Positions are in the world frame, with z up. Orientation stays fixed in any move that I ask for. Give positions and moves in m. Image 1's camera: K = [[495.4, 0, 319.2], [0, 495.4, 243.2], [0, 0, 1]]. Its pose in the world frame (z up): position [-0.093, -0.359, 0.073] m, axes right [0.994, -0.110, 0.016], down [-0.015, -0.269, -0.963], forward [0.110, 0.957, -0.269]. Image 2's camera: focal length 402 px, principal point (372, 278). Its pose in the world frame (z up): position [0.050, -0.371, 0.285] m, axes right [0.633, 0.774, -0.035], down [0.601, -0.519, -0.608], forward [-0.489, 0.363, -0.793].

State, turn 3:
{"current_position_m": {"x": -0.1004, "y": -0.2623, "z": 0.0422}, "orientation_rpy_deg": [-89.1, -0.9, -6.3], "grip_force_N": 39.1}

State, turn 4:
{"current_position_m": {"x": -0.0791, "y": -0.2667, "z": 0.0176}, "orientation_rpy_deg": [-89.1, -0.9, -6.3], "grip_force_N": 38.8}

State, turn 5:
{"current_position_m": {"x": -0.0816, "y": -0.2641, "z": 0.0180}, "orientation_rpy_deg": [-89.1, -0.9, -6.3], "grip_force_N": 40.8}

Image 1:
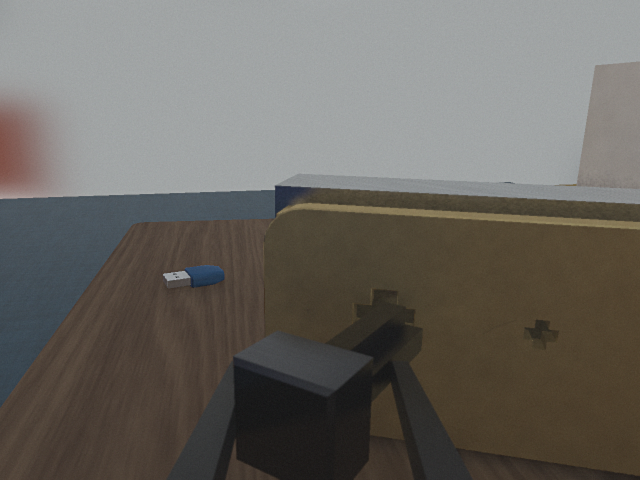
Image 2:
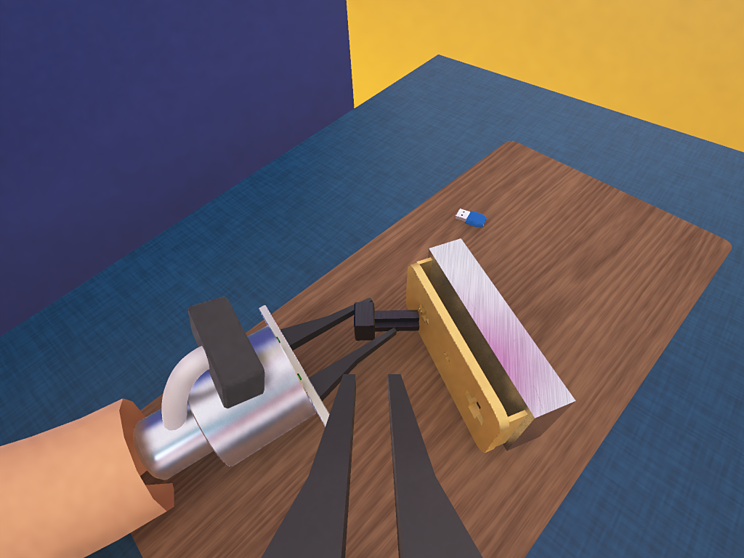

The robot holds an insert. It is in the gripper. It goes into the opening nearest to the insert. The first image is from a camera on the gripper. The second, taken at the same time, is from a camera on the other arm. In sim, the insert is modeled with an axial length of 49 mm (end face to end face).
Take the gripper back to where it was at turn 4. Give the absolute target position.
{"x": -0.0791, "y": -0.2667, "z": 0.0176}
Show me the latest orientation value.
[-89.1, -0.9, -6.3]
